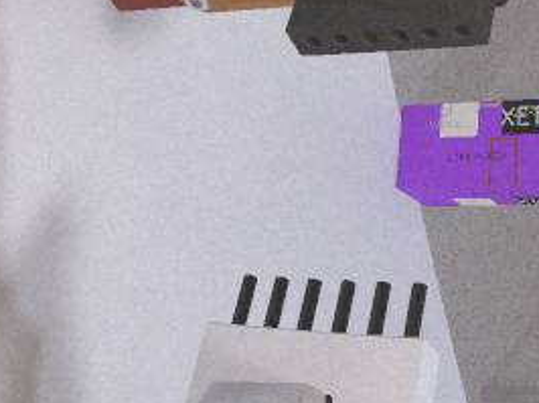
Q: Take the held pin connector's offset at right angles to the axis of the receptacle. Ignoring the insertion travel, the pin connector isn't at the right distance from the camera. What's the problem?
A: It's too far from the camera.
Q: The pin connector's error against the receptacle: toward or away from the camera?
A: Away
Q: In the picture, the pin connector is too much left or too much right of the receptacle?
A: Too much right
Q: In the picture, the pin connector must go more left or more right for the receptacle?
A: More left
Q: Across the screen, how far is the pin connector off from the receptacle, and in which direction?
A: 1 mm to the right
